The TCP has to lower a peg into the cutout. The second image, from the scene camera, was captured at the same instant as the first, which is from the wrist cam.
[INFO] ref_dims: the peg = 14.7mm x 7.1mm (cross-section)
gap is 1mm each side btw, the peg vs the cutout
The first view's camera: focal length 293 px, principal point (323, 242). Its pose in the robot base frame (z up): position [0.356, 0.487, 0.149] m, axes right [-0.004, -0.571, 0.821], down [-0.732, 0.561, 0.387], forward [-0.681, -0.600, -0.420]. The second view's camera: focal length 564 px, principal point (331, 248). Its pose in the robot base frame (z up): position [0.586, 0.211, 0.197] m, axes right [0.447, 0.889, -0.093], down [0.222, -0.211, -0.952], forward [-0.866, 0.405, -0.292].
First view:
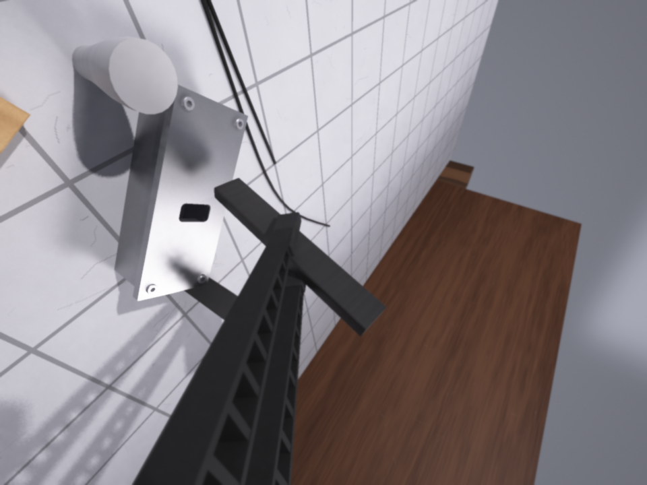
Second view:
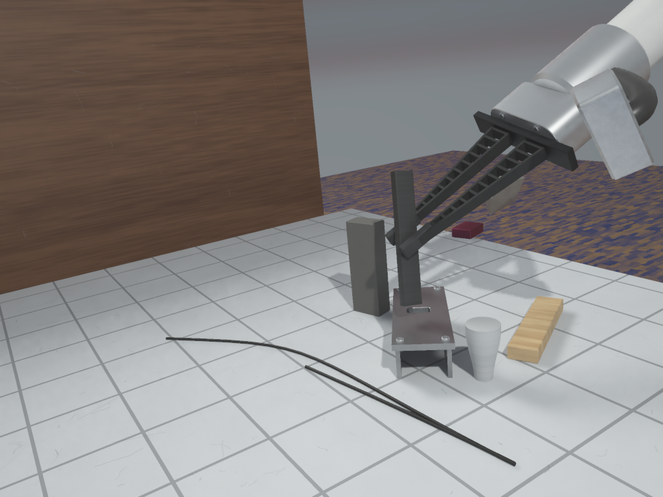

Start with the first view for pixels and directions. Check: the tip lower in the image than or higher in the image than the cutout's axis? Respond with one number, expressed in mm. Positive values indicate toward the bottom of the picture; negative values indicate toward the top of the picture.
-18.4
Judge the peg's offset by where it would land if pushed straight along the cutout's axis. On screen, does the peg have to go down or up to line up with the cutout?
Down
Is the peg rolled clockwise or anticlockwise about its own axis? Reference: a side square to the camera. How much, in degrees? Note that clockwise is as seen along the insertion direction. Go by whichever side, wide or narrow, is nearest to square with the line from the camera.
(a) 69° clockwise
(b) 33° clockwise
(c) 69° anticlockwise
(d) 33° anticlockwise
b
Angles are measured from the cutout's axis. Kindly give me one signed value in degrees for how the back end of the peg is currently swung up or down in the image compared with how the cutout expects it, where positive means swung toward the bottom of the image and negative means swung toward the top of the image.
+14°
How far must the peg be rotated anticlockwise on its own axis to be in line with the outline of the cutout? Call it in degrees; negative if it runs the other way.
-31
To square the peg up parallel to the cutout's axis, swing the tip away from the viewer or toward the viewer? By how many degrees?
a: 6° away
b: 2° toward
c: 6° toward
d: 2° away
a
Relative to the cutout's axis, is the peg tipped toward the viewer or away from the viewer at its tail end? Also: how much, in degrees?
Away, 6°
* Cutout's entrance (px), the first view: (195, 213)
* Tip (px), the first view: (227, 187)
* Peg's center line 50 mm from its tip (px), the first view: (296, 251)
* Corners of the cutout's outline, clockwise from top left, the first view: (182, 203), (210, 205), (207, 221), (178, 221)
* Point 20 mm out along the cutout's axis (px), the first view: (221, 227)
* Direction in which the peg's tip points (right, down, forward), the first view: [-0.72, -0.62, 0.33]
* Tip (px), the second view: (411, 304)
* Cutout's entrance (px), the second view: (418, 310)
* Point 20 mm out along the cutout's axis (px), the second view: (417, 284)
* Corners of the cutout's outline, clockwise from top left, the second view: (407, 308), (429, 307), (430, 312), (407, 313)
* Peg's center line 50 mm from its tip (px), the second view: (406, 233)
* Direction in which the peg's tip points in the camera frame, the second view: [0.07, 1.00, 0.03]
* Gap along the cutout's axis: 12.0 mm
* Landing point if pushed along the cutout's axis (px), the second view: (412, 320)
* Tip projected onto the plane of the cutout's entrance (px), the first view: (211, 180)
